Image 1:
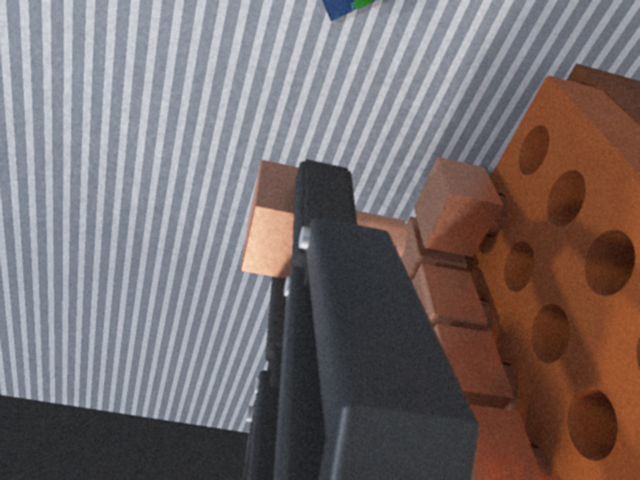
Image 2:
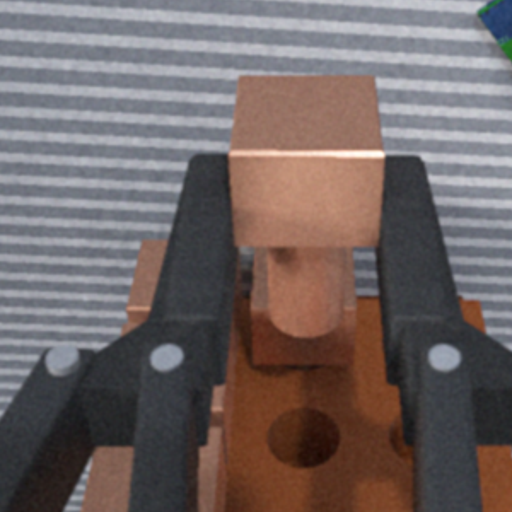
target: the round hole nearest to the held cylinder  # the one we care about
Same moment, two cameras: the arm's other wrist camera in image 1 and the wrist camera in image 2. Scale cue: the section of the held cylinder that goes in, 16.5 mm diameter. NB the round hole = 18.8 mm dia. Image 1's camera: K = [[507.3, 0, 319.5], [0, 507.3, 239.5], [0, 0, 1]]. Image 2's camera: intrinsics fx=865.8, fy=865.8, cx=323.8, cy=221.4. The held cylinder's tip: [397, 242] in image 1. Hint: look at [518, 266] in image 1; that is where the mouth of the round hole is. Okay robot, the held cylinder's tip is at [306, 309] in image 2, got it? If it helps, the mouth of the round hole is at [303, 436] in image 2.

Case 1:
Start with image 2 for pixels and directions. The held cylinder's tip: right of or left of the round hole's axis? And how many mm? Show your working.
Tip at [306, 309], round hole at [303, 436]
Gap along the axis ≈ 47.2 mm
Pushed straight in, it lands at [306, 439]
Its miss has a component of 2.9 px right
Scale that way ≈ 3.92 px/mm
Offset = 2.9 / 3.92 = 0.7 mm
Final answer: Right, 0.7 mm
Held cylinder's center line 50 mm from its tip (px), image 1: [254, 214]
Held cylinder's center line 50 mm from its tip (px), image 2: [306, 117]
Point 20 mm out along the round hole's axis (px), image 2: [303, 386]
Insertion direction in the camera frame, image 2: [-0.01, 0.77, 0.64]
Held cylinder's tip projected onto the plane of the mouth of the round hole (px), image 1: [520, 266]
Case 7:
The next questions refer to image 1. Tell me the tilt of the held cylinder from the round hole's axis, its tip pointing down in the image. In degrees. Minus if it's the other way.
0
